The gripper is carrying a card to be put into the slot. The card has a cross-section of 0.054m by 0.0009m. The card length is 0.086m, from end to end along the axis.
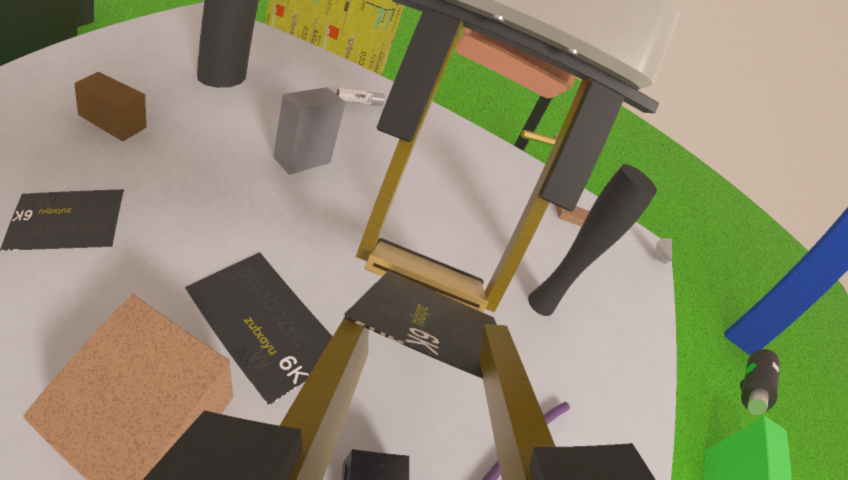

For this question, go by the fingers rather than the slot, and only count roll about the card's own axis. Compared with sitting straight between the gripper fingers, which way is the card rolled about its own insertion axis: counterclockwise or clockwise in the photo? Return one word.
clockwise
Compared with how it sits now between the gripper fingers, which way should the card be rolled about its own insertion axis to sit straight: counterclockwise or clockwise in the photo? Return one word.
counterclockwise
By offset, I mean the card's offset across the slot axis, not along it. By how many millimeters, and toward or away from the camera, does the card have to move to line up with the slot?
3 mm toward the camera.
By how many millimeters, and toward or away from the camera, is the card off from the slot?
3 mm away from the camera.
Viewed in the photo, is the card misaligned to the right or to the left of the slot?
Right
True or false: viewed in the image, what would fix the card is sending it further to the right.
False
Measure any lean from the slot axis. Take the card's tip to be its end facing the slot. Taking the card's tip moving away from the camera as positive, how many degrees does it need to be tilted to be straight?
-6°
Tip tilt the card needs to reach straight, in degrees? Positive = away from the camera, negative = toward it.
-6°
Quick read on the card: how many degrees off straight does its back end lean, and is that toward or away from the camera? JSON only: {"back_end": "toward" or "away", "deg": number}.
{"back_end": "toward", "deg": 6}
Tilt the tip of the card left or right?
Left
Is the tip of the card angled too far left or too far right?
Too far right
